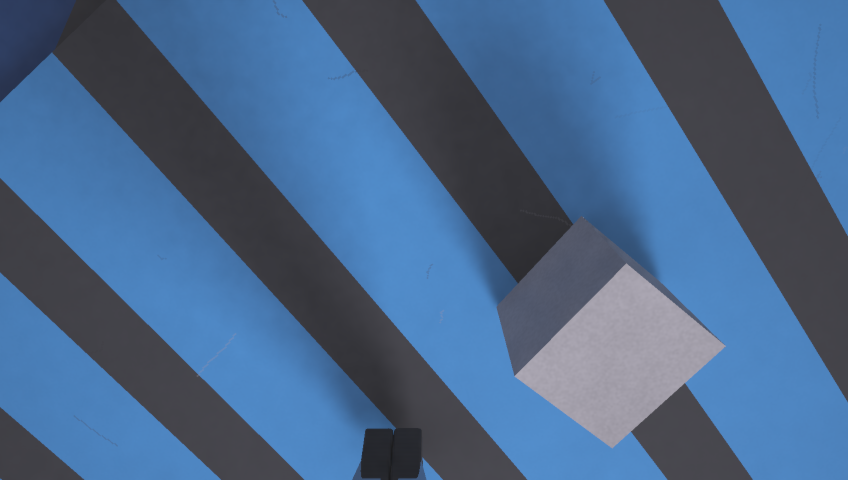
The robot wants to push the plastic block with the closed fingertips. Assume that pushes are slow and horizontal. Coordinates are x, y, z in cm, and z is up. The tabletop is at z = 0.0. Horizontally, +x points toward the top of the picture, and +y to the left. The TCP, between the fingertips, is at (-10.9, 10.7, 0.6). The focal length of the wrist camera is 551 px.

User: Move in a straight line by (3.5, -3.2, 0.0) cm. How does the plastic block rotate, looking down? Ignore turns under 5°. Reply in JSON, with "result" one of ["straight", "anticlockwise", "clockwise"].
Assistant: {"result": "clockwise"}
